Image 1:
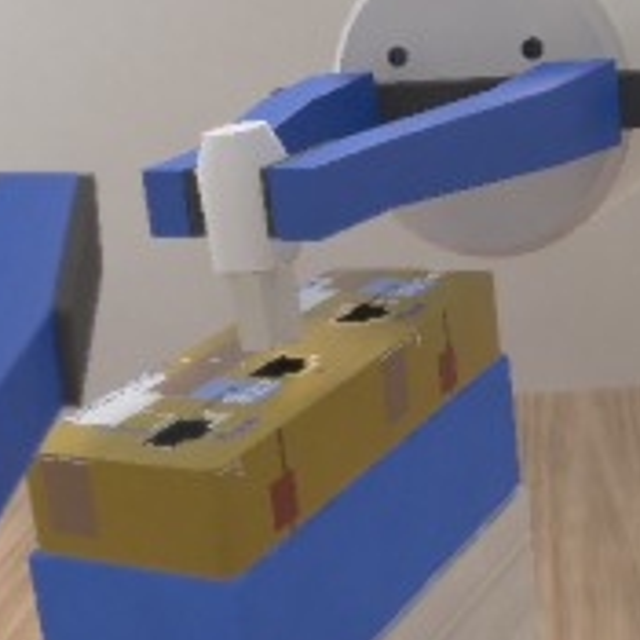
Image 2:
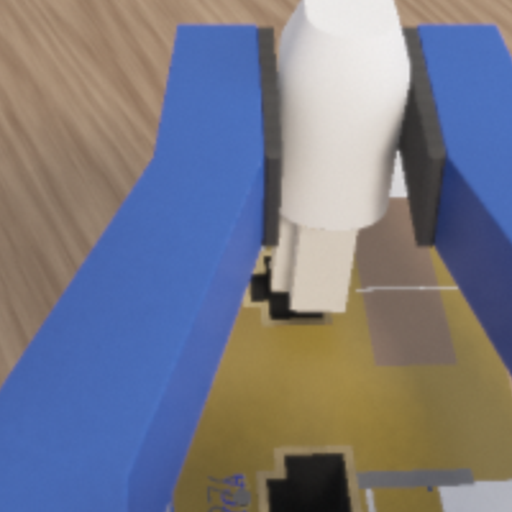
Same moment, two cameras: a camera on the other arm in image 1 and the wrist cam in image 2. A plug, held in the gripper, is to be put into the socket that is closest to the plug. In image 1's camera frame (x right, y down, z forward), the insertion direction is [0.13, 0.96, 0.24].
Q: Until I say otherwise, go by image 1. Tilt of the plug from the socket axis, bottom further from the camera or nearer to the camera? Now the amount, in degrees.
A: nearer, 1°

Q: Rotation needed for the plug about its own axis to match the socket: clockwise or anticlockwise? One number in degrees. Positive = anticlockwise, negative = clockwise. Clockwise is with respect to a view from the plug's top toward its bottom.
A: +2

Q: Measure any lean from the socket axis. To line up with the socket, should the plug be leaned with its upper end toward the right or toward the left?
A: Its upper end should be leaned toward the right.

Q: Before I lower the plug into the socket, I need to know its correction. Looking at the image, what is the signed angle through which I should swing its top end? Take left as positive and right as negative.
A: -3°

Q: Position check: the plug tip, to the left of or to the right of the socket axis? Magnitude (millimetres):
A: left, 0.4 mm

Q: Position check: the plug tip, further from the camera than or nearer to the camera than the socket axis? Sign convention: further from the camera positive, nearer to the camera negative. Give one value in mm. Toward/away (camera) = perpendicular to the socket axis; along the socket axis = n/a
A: +3.7

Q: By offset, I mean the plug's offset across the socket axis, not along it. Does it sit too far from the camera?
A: Yes.

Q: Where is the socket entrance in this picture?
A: (279, 366)

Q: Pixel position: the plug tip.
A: (274, 341)

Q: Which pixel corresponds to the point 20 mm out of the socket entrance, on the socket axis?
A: (265, 260)

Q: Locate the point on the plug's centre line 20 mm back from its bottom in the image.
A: (254, 236)

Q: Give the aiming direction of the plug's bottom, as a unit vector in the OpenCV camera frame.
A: [0.17, 0.96, 0.22]

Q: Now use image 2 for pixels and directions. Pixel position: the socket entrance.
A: (292, 286)

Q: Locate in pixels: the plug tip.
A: (314, 280)

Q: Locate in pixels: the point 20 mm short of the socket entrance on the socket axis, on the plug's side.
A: (299, 165)

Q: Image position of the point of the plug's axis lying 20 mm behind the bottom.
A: (331, 154)

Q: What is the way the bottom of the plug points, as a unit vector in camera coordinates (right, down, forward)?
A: [-0.05, 0.81, 0.59]

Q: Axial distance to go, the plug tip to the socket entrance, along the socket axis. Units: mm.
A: 3.8 mm

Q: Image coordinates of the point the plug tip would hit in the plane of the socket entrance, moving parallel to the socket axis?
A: (313, 301)

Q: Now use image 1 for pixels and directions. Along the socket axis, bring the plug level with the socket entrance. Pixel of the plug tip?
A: (276, 361)
